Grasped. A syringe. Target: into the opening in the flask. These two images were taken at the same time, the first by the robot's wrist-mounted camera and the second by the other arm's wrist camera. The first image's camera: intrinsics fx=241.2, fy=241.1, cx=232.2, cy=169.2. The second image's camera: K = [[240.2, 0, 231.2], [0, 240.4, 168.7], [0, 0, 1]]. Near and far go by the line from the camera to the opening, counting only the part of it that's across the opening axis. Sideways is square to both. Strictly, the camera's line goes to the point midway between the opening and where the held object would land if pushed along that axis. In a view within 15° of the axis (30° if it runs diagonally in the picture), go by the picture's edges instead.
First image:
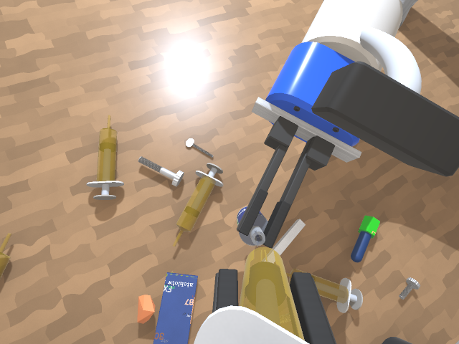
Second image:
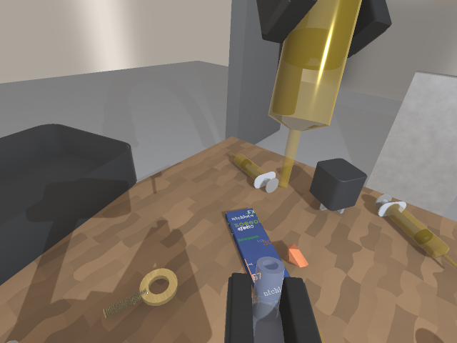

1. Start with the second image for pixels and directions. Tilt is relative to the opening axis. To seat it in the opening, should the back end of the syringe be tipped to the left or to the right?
left
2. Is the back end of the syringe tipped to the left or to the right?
right
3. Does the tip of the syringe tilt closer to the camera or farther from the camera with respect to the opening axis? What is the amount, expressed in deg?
4.5° closer
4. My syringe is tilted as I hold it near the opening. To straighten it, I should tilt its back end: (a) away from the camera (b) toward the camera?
b
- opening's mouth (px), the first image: (258, 238)
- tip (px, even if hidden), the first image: (263, 252)
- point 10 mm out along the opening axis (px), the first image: (260, 242)
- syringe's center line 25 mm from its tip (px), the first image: (264, 268)
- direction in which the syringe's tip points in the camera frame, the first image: [0.11, 0.02, 0.99]
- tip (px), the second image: (282, 186)
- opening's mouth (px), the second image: (270, 264)
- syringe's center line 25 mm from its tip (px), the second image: (300, 109)
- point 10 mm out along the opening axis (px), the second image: (273, 239)
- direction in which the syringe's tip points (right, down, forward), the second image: [-0.19, 0.97, 0.18]
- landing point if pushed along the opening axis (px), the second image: (272, 264)
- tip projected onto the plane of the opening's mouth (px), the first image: (257, 238)
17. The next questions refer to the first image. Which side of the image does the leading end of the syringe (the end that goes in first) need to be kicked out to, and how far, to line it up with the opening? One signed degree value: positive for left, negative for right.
6.4°
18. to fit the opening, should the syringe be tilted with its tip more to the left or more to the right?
left
